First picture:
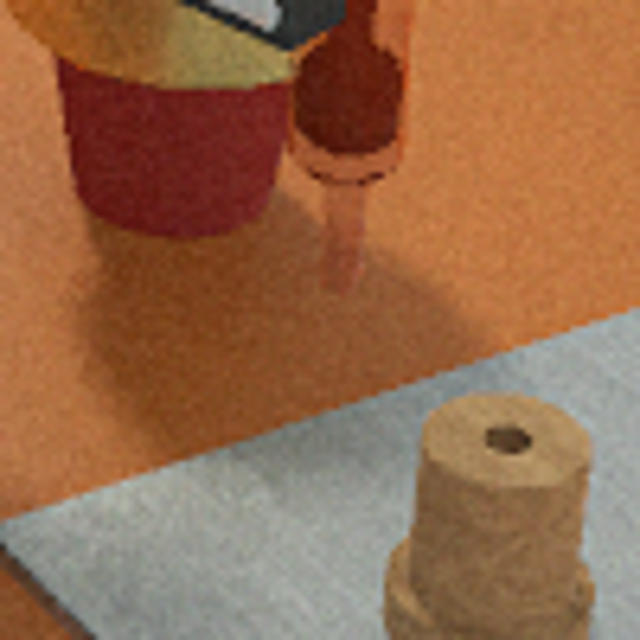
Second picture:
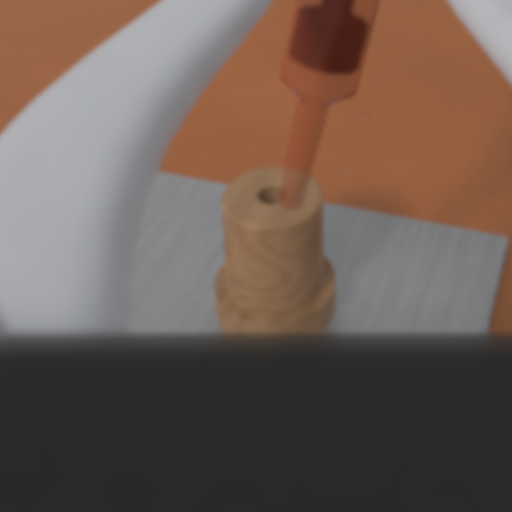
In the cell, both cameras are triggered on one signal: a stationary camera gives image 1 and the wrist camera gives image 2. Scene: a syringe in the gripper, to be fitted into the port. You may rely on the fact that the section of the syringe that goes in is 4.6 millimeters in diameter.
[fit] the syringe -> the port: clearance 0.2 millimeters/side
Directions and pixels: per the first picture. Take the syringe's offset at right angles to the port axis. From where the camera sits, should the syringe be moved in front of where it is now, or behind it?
in front

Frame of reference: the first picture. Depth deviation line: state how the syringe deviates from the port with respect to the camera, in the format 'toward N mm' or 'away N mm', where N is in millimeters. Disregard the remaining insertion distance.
away 6.4 mm

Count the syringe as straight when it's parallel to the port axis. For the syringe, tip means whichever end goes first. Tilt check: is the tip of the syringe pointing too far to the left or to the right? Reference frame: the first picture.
right

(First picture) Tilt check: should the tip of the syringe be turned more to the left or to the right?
left

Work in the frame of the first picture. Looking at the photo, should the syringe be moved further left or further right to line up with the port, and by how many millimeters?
Further right, 18.0 mm

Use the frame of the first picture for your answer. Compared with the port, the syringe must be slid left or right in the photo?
Right

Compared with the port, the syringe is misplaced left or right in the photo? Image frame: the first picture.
Left

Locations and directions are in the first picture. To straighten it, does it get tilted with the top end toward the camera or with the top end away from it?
Top away

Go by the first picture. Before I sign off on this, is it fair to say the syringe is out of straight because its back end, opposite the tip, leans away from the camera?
No
